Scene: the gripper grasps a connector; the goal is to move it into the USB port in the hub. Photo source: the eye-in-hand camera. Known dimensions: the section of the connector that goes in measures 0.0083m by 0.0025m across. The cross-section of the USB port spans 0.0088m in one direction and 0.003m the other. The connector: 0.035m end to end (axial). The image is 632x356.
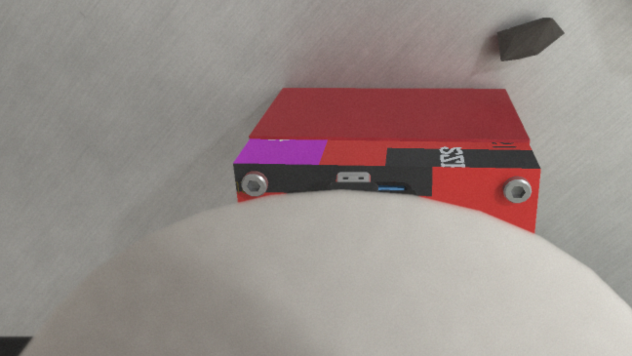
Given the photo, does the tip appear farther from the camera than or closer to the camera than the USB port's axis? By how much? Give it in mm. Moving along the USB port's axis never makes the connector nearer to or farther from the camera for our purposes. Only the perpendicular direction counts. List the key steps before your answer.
Tip at (353, 176), USB port at (390, 190)
Gap along the axis ≈ 5.2 mm
Pushed straight in, it lands at (355, 166)
Its miss has a component of 18.7 px closer to the camera
Scale that way ≈ 3.47 px/mm
Offset = 18.7 / 3.47 = 5.4 mm
Final answer: closer, 5.4 mm
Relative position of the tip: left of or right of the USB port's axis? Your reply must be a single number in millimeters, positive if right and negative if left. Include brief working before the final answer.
Tip at (353, 176), USB port at (390, 190)
Gap along the axis ≈ 5.2 mm
Pushed straight in, it lands at (355, 166)
Its miss has a component of 38.4 px left
Scale that way ≈ 3.93 px/mm
Offset = 38.4 / 3.93 = 9.8 mm
Final answer: -9.8
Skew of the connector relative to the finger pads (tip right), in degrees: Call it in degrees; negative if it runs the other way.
0
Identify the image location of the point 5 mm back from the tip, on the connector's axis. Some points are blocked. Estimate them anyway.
(353, 186)
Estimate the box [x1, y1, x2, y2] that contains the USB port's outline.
[373, 185, 408, 196]
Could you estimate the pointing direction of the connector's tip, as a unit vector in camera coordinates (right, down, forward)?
[0.00, -0.35, 0.94]
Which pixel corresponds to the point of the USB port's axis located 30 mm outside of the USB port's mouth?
(384, 265)
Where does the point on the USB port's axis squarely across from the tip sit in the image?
(390, 201)
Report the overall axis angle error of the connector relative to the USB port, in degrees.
5 degrees
